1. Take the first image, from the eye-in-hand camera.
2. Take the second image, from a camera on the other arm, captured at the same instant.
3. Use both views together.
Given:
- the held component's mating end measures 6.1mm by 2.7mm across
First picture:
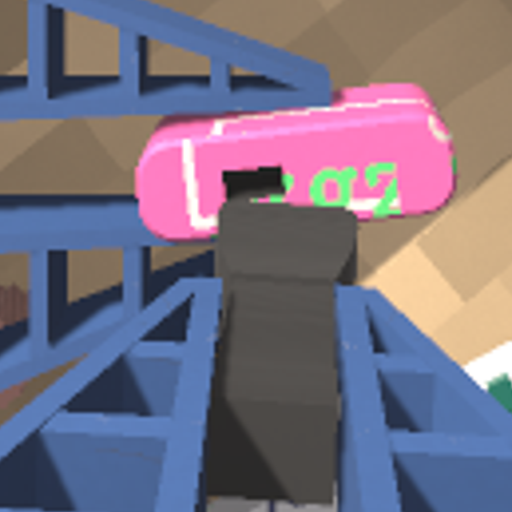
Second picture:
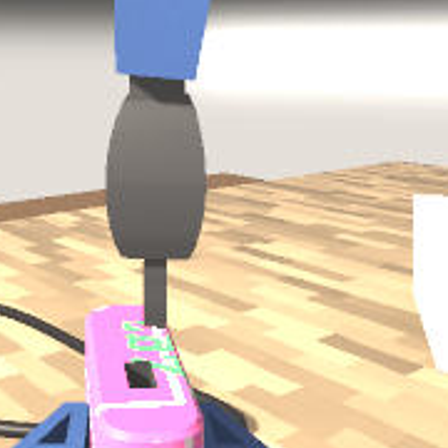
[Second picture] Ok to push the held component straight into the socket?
No. Roll the held component 9.5° counterclockwise, as seen from its rear end. Shift the held component 1.7 mm left and 4.0 mm to the near side. Then slide it straight in.
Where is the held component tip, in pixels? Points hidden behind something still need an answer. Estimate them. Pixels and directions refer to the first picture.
[289, 215]
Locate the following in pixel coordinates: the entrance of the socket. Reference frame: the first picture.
[253, 183]
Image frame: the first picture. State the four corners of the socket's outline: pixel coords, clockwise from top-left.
[221, 171], [282, 164], [286, 195], [225, 202]
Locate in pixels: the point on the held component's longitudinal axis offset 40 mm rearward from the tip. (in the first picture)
[275, 403]
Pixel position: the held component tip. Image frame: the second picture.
[155, 317]
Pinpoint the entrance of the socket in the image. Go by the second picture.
[140, 374]
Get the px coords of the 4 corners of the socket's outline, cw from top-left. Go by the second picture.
[123, 361], [150, 360], [158, 387], [128, 388]
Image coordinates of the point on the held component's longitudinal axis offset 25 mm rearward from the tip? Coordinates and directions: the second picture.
[157, 109]
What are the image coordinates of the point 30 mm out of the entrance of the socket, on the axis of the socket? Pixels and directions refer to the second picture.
[141, 112]
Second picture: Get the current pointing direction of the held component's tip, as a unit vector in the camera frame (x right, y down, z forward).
[-0.01, 1.00, 0.05]
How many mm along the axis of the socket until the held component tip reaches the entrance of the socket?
5.0 mm
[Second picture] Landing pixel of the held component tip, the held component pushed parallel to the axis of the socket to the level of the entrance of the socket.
[155, 359]
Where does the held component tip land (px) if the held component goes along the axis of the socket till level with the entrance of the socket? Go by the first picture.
[290, 200]
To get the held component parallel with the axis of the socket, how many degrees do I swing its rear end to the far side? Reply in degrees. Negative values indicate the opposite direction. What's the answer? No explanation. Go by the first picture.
-0.5
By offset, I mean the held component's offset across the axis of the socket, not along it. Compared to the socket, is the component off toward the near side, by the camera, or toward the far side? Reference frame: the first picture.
Toward the far side, 1.5 mm.
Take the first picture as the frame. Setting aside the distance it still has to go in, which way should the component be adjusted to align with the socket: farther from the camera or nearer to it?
Nearer
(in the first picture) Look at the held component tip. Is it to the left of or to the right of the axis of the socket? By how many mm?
right, 4.0 mm
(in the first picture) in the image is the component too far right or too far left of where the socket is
too far right
